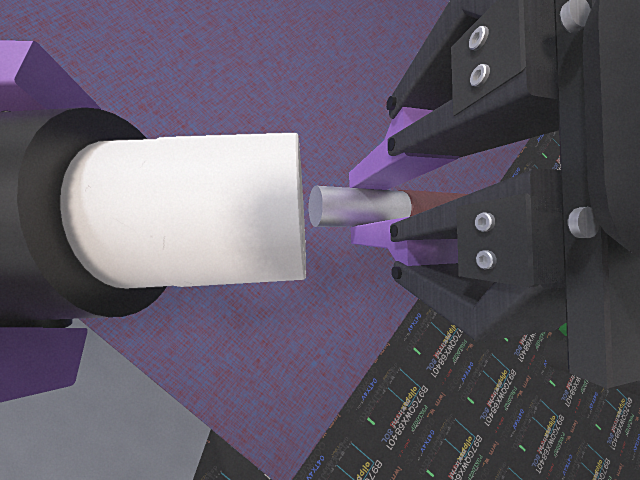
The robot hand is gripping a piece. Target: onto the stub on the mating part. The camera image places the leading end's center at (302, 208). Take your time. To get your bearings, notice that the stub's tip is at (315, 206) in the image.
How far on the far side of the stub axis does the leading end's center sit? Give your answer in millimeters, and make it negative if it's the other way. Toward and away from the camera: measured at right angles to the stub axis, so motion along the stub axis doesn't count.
-78.0

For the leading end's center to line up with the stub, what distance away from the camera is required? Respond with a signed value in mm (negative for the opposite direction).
78.0

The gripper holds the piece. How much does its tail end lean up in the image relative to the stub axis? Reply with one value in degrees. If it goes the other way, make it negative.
-4

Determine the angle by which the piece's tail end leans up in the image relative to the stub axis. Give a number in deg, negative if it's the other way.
-4

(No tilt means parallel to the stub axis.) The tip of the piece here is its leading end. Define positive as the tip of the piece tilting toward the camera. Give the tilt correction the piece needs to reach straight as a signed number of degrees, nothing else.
-18

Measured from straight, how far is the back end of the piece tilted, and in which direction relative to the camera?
18°, away from the camera

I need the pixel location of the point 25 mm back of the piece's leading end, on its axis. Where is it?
(164, 215)

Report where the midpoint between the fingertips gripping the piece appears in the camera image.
(55, 219)

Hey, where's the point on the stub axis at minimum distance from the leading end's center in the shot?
(254, 204)

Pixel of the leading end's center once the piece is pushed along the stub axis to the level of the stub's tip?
(430, 212)
